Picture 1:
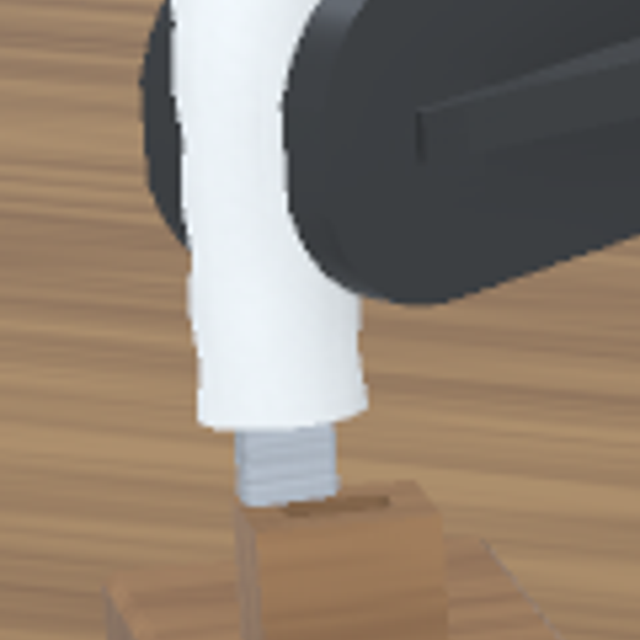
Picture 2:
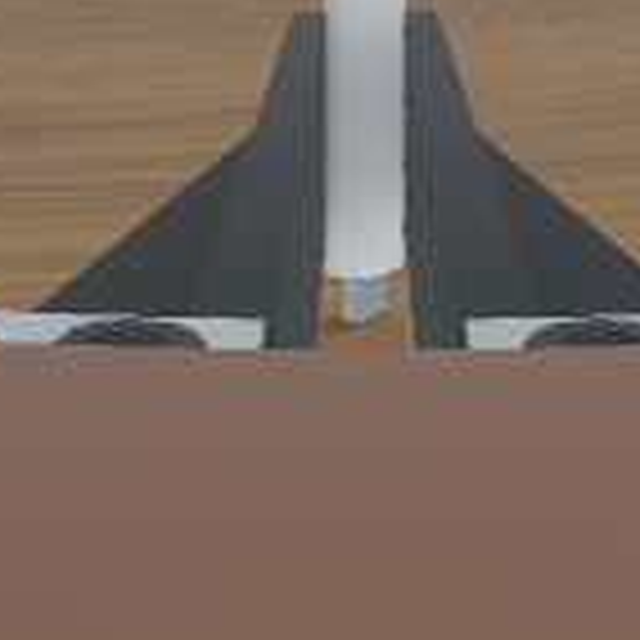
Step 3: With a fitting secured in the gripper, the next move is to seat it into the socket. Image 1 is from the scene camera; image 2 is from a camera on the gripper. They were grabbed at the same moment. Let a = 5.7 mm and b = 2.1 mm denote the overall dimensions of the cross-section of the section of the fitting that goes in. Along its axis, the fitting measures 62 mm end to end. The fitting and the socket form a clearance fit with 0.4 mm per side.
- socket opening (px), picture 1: (336, 505)
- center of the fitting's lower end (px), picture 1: (288, 497)
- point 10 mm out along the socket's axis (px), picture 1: (325, 341)
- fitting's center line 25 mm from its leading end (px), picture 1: (260, 76)
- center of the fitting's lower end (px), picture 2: (364, 313)
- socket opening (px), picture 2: (342, 323)
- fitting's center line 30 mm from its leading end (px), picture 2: (364, 18)
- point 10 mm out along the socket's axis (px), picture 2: (341, 227)
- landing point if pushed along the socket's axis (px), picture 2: (364, 318)
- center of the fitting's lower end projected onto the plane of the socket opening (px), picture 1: (289, 506)
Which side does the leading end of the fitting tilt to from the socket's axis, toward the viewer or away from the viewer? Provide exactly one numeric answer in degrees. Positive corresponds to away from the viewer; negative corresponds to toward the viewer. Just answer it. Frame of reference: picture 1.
0.0
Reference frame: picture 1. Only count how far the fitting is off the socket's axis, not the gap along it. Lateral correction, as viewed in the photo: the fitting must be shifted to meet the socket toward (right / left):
Right
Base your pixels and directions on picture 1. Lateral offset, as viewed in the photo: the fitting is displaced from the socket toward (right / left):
Left
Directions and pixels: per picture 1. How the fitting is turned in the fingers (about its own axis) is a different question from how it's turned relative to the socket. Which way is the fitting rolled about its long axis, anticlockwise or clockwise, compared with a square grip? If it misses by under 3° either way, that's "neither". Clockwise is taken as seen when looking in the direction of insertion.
clockwise
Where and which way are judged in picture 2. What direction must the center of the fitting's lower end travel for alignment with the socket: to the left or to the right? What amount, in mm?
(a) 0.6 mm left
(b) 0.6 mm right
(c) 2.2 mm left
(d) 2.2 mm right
c
